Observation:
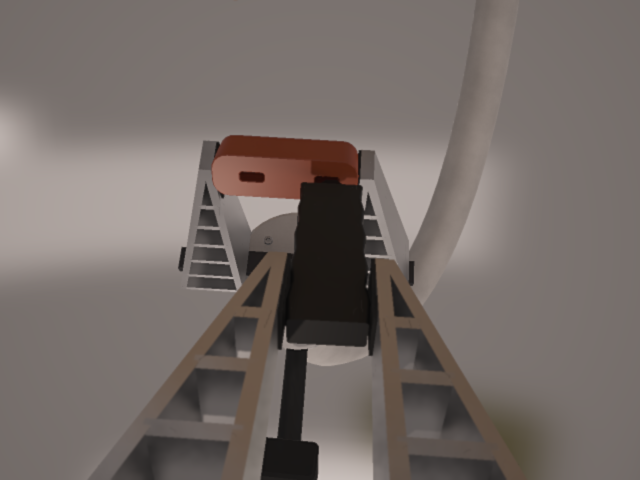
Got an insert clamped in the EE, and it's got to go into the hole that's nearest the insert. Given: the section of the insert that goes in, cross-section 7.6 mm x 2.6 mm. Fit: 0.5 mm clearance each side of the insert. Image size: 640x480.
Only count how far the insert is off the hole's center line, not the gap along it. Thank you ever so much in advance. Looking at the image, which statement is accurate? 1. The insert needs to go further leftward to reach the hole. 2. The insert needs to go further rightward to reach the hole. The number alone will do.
1

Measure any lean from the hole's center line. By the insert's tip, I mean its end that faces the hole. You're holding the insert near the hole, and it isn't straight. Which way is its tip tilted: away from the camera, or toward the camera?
away
